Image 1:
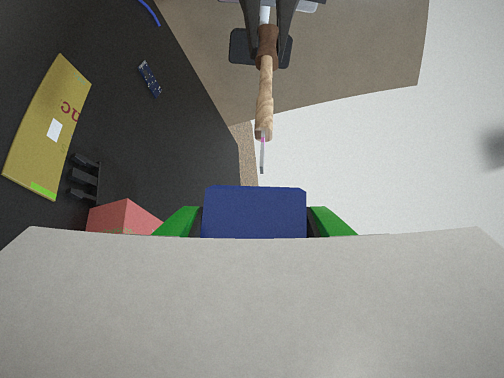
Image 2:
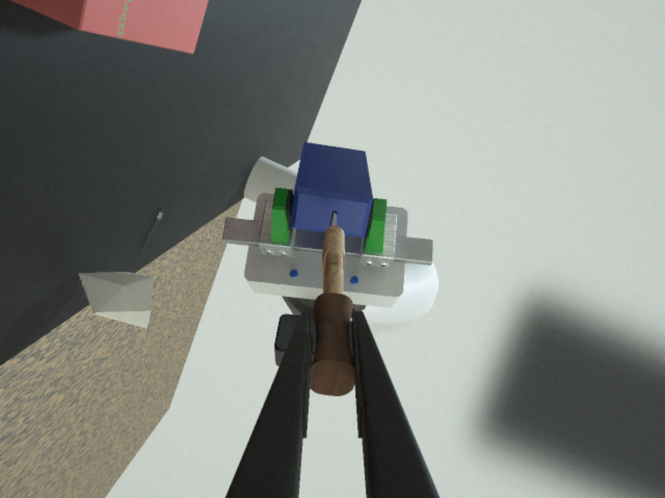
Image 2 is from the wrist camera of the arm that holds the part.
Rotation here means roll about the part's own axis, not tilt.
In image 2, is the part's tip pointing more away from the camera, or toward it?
Away
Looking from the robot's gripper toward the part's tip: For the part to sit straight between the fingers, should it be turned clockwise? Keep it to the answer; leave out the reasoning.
No
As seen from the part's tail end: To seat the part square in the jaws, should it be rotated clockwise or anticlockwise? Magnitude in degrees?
9 degrees anticlockwise
